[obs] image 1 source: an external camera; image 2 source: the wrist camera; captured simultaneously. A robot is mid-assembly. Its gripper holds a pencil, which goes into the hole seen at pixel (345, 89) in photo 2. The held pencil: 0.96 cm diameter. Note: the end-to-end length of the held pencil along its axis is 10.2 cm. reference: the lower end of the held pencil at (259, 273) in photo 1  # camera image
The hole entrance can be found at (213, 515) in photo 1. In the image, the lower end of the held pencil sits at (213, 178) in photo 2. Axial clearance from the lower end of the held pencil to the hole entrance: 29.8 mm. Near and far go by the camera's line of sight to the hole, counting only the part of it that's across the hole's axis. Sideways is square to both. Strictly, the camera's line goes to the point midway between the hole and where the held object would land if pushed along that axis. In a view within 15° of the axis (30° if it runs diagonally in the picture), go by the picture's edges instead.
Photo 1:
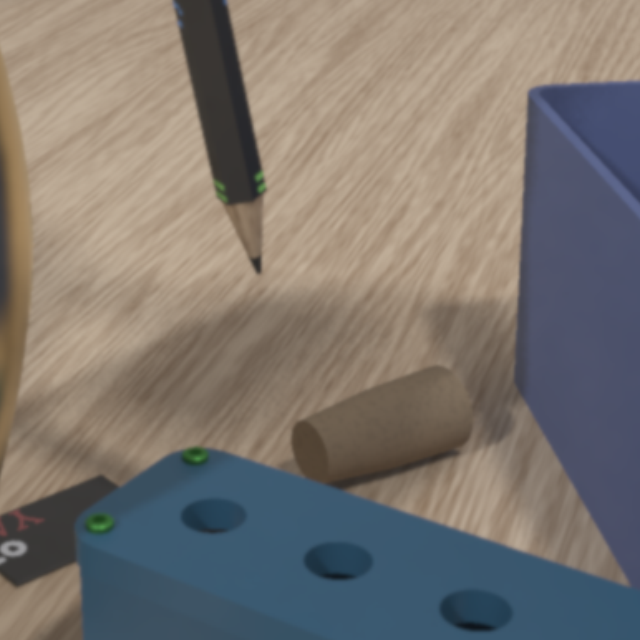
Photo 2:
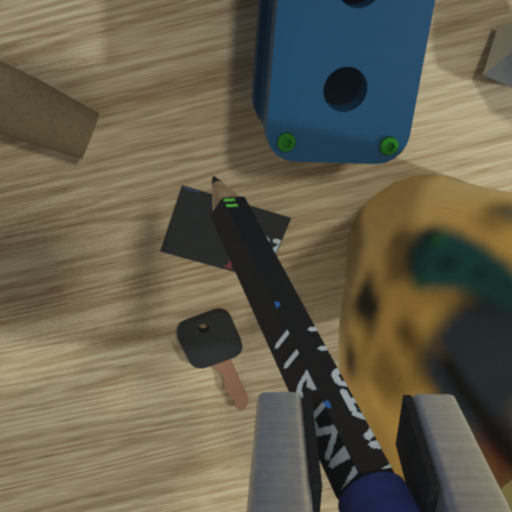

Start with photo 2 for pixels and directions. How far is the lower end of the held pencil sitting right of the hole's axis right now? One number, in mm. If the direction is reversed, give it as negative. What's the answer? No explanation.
-38
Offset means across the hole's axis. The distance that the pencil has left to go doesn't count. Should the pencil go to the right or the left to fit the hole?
It should go to the right.
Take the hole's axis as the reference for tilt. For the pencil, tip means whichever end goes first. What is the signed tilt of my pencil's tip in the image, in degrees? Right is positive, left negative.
-5°
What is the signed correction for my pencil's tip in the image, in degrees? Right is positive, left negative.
5°
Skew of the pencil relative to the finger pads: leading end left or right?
left
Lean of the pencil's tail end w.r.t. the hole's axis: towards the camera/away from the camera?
away
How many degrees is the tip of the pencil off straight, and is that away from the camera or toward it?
10°, toward the camera
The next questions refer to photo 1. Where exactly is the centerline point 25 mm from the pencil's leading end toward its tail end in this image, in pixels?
(233, 154)
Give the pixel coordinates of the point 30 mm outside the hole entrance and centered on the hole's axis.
(210, 360)
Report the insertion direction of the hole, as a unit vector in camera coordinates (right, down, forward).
[0.01, 0.94, 0.33]
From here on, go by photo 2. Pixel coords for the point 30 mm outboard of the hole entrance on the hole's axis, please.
(374, 123)
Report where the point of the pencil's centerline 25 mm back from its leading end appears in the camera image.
(241, 234)
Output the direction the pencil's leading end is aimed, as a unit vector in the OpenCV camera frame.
[-0.25, -0.60, 0.76]
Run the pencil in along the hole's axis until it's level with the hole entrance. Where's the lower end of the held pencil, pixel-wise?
(206, 138)
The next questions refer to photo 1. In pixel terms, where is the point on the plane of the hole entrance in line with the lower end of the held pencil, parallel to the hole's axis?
(260, 414)
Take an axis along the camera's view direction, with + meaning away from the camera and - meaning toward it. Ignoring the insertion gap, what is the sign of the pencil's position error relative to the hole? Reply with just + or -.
+
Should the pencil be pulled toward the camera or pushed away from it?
pulled
